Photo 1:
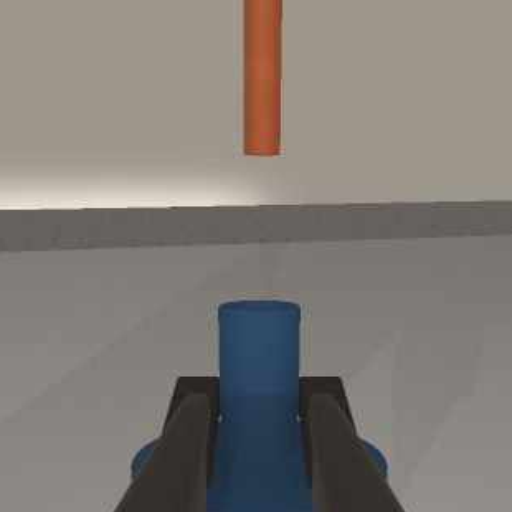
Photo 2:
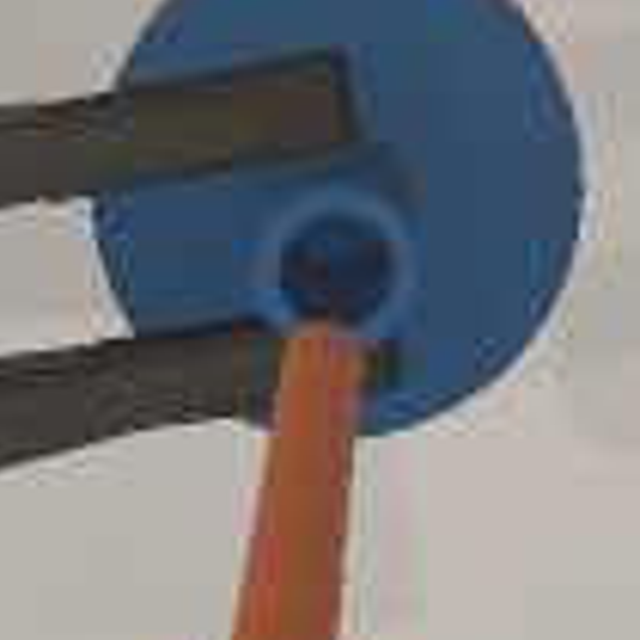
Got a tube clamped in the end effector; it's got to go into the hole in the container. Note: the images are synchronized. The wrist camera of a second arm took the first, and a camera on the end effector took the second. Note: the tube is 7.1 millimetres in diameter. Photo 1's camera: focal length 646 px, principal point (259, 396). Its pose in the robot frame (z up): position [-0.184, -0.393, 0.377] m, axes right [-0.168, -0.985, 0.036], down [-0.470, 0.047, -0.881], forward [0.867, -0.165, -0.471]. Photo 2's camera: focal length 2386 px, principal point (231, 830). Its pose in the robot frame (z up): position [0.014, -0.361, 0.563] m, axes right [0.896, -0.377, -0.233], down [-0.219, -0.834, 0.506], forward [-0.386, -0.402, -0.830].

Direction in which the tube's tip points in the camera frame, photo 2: [0.07, -0.46, 0.89]
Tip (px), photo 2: (323, 360)
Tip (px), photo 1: (261, 154)
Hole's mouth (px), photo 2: (336, 272)
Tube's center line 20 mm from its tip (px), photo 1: (262, 39)
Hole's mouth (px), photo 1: (259, 305)
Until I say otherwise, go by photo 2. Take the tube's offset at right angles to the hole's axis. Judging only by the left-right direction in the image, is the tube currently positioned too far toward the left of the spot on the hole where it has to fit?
Yes
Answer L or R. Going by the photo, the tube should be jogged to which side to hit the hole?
R
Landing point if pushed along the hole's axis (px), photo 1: (261, 306)
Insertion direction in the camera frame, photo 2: [0.04, -0.45, 0.89]
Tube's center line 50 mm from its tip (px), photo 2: (296, 558)
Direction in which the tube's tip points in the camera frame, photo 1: [0.00, 0.95, 0.31]
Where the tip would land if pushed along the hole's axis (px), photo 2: (324, 280)
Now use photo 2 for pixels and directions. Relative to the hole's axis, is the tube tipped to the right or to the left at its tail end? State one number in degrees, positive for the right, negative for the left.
-2
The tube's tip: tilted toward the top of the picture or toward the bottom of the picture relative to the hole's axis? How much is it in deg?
Up, 1°
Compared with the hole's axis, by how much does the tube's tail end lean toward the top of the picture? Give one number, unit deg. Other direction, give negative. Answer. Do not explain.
-1
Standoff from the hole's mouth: 2.9 cm
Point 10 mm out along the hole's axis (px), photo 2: (336, 297)
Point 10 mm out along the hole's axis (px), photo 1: (259, 256)
